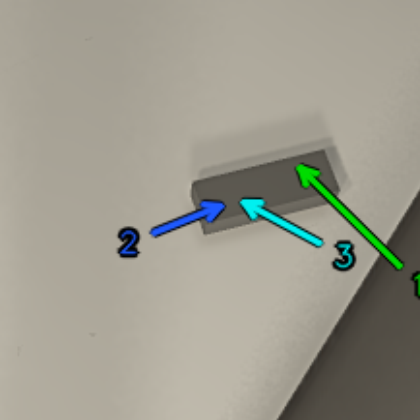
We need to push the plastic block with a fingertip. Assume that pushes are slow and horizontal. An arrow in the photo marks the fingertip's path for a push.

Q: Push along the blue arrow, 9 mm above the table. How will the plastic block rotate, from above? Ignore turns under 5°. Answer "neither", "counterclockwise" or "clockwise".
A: neither

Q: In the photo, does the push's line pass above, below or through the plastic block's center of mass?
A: Through it

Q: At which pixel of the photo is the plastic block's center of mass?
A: (264, 192)

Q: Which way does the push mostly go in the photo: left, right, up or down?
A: right

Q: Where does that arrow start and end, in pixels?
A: From (154, 232) to (220, 206)
